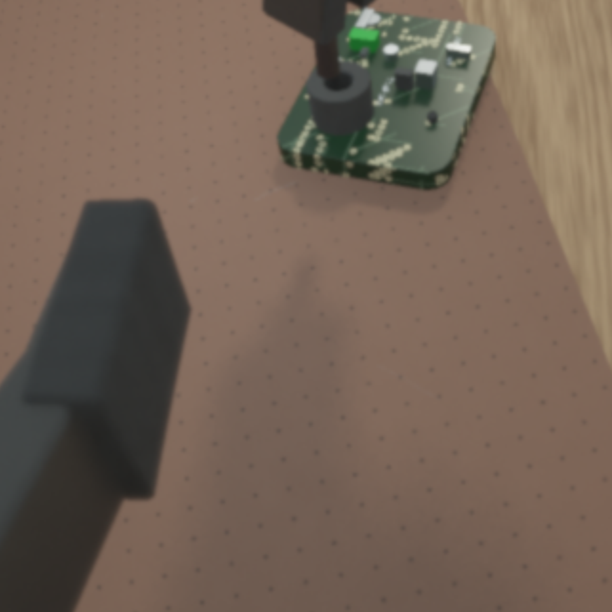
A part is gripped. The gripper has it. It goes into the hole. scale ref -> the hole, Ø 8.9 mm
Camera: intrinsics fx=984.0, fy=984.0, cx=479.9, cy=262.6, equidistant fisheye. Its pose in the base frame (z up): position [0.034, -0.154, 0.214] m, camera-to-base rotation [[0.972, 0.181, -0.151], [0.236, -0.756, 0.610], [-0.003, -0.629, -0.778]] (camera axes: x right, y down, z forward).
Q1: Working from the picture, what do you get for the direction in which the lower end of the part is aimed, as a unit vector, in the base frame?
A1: [0.00, -0.09, -1.00]
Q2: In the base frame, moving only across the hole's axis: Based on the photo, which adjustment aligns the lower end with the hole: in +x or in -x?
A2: -x
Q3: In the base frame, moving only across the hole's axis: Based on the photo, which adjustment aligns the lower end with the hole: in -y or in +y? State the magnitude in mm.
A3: 12.1 mm +y
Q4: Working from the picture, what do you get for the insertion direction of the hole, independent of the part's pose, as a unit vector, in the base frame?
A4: [0.00, 0.00, -1.00]
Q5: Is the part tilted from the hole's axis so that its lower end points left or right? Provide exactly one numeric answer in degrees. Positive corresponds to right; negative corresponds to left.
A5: -2
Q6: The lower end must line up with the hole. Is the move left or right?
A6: right
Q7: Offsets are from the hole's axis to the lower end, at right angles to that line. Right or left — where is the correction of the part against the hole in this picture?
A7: Right
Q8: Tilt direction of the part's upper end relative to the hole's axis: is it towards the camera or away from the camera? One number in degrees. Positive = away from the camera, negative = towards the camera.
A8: 5
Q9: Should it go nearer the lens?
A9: No
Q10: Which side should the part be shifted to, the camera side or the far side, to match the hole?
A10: The far side, 12.1 mm.
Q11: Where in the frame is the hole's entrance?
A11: (338, 80)
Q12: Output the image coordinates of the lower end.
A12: (328, 71)
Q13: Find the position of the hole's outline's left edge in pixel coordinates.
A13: (323, 82)
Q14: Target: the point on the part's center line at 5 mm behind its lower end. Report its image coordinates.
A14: (327, 57)
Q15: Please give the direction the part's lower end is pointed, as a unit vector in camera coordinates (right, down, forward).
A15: [-0.02, 0.69, 0.72]
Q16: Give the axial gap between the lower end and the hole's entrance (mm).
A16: 13.8
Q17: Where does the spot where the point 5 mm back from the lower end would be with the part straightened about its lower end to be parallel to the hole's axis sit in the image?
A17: (326, 58)
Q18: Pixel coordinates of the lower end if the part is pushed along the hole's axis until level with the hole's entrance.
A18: (333, 107)
